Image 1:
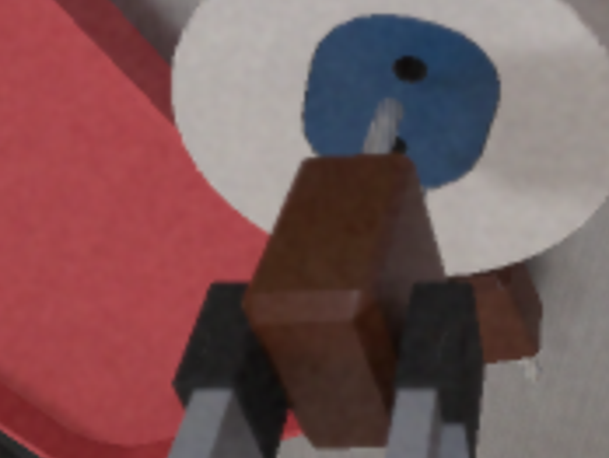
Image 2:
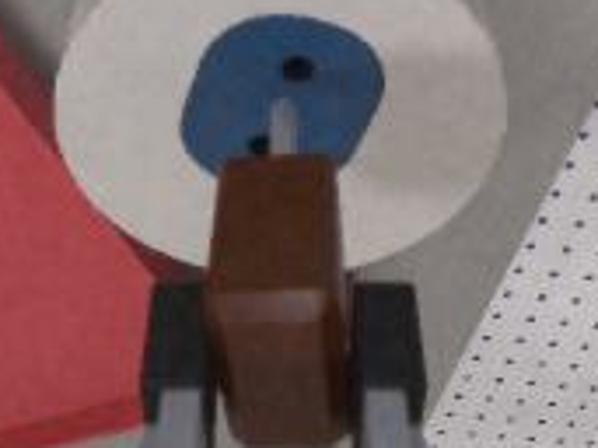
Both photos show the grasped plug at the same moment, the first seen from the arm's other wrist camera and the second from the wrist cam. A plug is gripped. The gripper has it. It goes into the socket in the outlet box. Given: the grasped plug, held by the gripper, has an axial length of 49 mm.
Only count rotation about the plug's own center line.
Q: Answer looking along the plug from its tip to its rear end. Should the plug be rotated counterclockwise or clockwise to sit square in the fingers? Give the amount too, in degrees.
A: 5° counterclockwise
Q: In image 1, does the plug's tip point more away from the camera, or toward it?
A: away
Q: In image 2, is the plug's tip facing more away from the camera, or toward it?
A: away
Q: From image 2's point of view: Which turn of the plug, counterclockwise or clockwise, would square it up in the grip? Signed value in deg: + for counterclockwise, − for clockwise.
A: -5
